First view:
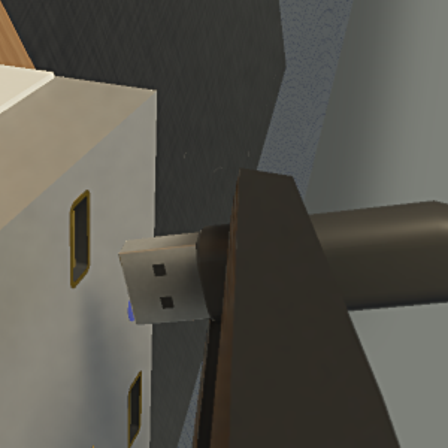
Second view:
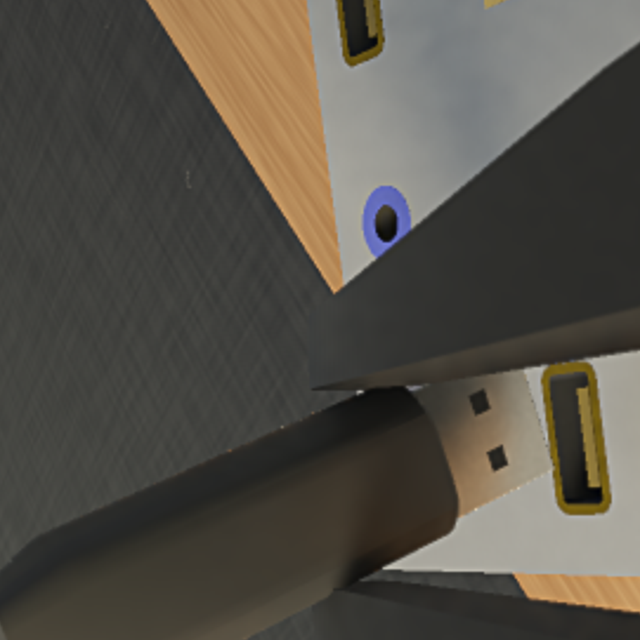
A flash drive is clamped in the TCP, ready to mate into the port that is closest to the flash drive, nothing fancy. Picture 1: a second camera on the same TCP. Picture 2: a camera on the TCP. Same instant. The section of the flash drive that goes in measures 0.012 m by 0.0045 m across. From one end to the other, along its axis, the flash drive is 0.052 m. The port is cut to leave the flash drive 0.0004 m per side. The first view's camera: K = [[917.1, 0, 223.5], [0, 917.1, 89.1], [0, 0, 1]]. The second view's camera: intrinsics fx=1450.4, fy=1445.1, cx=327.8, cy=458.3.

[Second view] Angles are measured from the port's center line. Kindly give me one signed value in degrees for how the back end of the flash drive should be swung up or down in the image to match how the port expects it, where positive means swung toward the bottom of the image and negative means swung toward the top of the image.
-14°
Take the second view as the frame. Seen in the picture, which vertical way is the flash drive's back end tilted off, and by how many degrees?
Down, 14°
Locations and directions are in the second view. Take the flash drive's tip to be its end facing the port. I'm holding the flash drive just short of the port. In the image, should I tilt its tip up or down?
Down
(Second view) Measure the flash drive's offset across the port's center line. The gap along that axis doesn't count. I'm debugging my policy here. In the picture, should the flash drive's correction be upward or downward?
Downward
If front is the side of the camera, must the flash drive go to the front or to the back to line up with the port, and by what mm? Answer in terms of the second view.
To the back, 3.3 mm.
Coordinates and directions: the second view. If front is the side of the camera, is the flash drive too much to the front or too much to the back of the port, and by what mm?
Too much to the front, 3.3 mm.
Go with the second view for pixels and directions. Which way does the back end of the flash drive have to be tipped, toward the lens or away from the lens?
Toward the lens
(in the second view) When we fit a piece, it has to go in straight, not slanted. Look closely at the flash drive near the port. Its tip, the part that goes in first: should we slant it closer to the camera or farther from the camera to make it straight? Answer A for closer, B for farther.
B
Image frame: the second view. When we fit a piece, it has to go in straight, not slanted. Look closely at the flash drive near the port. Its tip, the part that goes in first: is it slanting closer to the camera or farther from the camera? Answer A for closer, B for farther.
A
